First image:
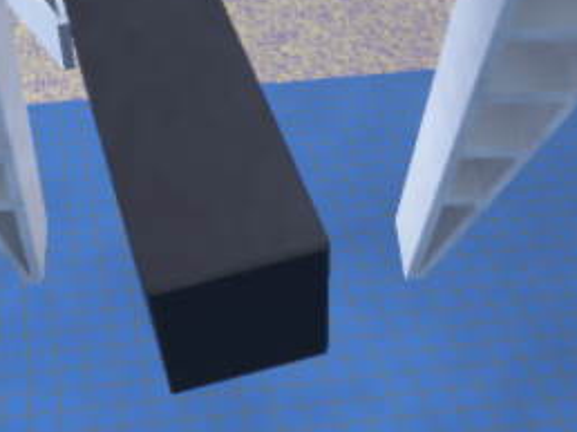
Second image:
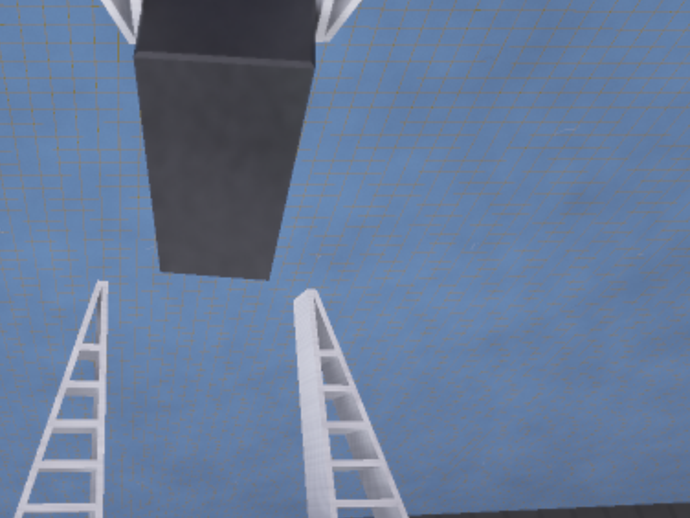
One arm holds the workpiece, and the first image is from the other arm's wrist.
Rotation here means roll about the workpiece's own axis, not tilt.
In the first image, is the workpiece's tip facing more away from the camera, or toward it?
Toward

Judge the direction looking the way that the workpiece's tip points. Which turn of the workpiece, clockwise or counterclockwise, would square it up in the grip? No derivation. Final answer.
Counterclockwise
